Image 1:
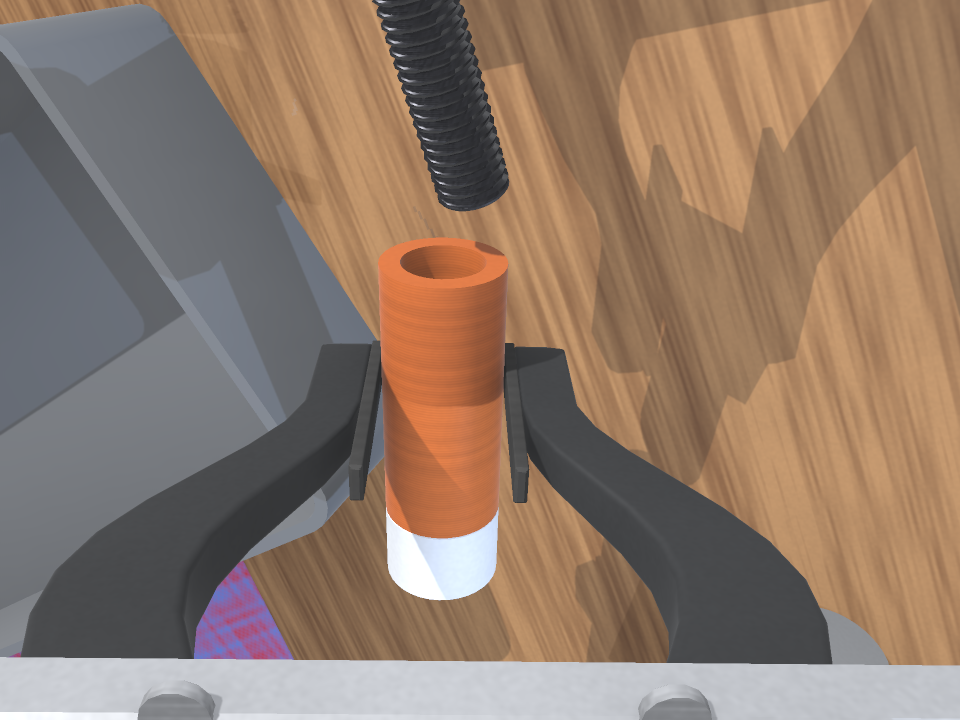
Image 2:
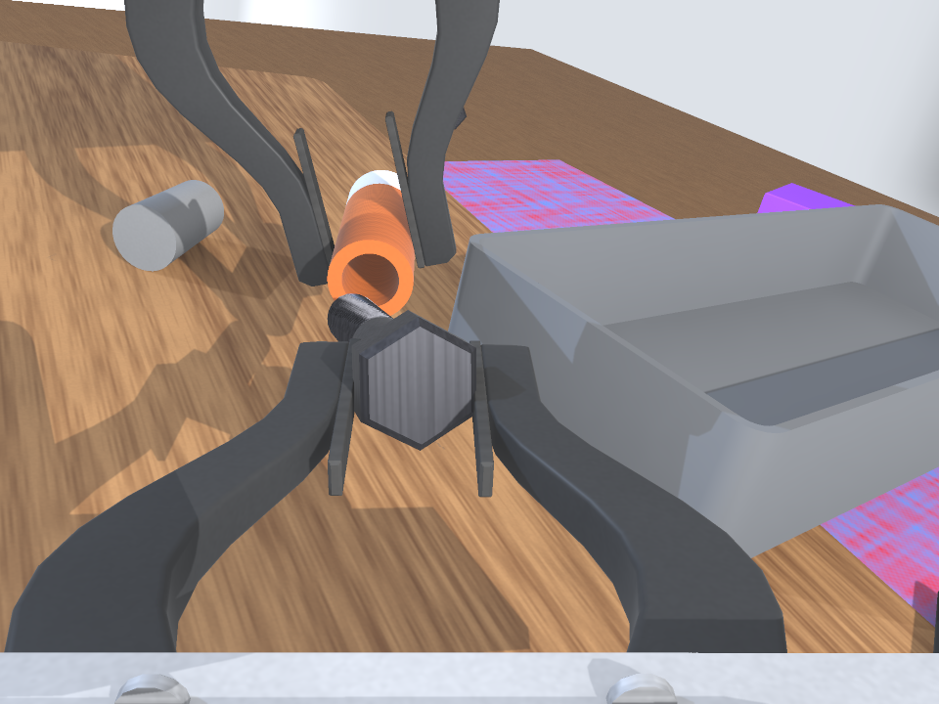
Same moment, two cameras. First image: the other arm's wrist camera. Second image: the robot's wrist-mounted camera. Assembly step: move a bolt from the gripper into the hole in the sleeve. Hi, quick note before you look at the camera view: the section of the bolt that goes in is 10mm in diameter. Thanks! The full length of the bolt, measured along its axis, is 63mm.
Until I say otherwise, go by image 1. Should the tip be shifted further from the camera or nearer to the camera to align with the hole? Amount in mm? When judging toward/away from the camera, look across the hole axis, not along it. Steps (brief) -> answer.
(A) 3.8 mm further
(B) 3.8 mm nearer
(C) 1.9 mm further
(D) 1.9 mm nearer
Image 1: tip at (474, 191), hole at (443, 261)
Image 2: tip at (351, 317), hole at (370, 280)
Let g be the gap along the axis, d the offset away from image 1's camera, and s the offset to the right in image 1
s ≈ 4.0 mm
In image 1 it looks 9.3 mm out along the axis: 0.92 g + 0.39 d - 0.01 s = 9.3
In image 2 it looks 7.8 mm out along the axis: 0.38 g + 0.86 d + 0.33 s = 7.8
Solving: g = 8.6 mm, d = 3.8 mm
Final answer: B
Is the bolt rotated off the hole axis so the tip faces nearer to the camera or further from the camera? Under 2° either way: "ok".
Further
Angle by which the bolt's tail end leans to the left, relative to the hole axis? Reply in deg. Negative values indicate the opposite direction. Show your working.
Tip at (474, 191)
20 mm back along its center line: (432, 50)
If it were straight, that would be at (477, 33)
The difference has a component of 44.9 px to the left
At about 8.32 px/mm, that's 44.9 / 8.32 = 5.4 mm
Its tail end leans asin(5.4 / 20) = 16° that way, so its tip points to the right
Final answer: 16
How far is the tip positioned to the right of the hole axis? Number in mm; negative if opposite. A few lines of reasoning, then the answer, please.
Tip at (474, 191), hole at (443, 261)
Gap along the axis ≈ 8.6 mm
Pushed straight in, it lands at (473, 251)
Its miss has a component of 29.7 px to the right
Scale that way ≈ 7.41 px/mm
Offset = 29.7 / 7.41 = 4.0 mm
Final answer: 4.0
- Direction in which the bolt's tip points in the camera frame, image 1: [0.25, 0.72, 0.65]
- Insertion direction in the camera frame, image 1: [-0.02, 0.88, 0.48]
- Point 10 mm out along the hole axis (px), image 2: (367, 300)
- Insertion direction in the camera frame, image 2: [-0.04, -0.44, 0.90]
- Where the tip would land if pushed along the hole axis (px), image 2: (355, 300)
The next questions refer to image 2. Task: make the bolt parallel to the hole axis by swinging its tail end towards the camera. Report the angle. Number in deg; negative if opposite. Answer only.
-18
